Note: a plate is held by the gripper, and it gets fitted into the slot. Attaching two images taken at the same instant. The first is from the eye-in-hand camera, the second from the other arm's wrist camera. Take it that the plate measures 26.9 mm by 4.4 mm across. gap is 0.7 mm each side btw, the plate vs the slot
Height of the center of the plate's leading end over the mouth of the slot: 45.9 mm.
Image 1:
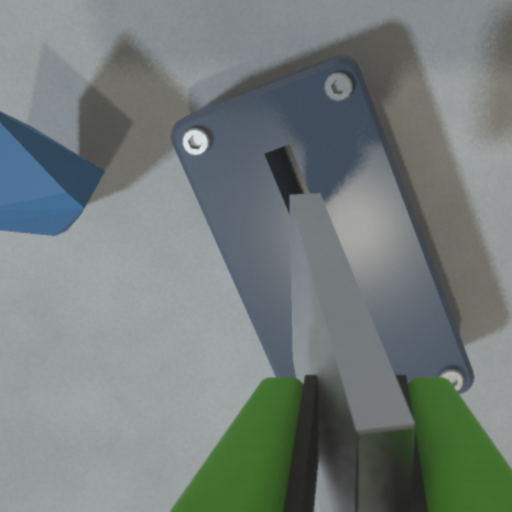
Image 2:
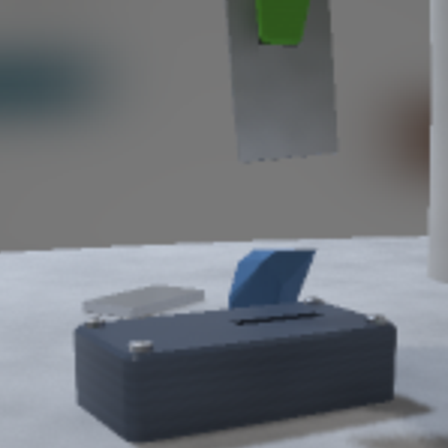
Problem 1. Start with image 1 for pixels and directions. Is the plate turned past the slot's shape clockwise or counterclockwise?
clockwise
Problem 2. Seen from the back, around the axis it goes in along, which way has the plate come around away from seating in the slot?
Clockwise
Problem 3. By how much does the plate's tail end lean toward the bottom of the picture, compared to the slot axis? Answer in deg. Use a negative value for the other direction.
6
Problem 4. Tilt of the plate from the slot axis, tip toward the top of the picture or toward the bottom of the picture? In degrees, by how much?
Up, 6 degrees
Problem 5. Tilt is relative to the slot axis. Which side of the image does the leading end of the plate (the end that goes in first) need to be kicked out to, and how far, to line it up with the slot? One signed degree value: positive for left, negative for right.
-10°
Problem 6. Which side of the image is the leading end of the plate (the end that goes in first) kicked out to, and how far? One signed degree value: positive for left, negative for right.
10°
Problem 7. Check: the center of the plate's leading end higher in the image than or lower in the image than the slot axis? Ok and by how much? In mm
Higher, 1.4 mm
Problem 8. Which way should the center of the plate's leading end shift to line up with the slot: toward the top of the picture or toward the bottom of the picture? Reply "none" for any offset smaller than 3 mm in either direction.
none
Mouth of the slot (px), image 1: x=301, y=209
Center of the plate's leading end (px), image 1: x=305, y=278
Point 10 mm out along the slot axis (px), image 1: x=298, y=222
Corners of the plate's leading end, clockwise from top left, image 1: x=289, y=194, x=320, y=192, x=320, y=354, x=292, y=357
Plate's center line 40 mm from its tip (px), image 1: x=355, y=468
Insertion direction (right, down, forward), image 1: [-0.01, -0.21, 0.98]
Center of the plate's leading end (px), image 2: x=288, y=156
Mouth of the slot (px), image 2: x=278, y=318
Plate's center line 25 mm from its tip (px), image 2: x=281, y=65
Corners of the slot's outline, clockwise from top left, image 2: x=229, y=321, x=314, y=312, x=325, y=316, x=239, y=325
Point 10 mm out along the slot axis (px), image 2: x=278, y=283
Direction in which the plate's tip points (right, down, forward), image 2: [0.08, 0.90, 0.43]
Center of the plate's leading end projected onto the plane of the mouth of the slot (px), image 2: x=285, y=321
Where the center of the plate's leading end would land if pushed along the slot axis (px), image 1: x=318, y=203
